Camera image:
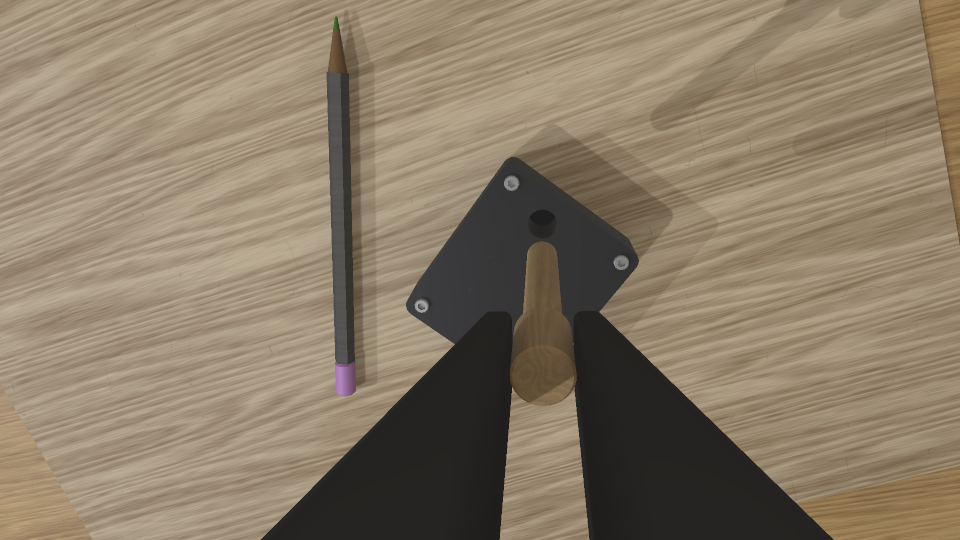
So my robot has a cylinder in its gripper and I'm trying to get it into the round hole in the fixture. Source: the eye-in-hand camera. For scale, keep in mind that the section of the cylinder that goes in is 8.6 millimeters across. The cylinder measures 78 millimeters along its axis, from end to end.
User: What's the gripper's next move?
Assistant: It's lined up and straight, so slide it straight in.
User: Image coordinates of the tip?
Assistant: [542, 255]
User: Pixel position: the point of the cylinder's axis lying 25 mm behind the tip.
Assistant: [542, 283]
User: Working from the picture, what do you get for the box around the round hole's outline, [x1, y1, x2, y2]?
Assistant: [527, 209, 557, 238]
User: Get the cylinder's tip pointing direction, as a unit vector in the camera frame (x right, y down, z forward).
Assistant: [0.09, -0.29, 0.95]
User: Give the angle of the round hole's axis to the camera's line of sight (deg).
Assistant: 13
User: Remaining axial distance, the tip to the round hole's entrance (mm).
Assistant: Can't tell exactly from nearly end-on: about 25 to 49 mm. A look from the side would settle it.
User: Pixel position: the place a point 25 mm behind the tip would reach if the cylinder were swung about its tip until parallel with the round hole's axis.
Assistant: [542, 282]
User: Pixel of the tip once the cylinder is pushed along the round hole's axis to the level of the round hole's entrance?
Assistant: [541, 224]
